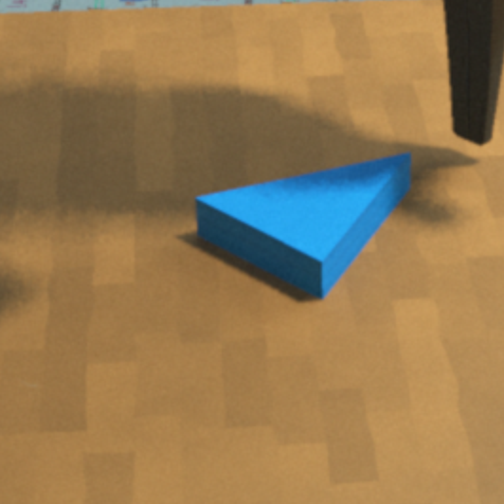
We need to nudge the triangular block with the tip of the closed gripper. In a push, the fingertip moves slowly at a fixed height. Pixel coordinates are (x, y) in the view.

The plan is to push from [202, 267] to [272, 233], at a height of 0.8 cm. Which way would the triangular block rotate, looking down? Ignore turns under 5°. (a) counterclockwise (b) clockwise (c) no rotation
c
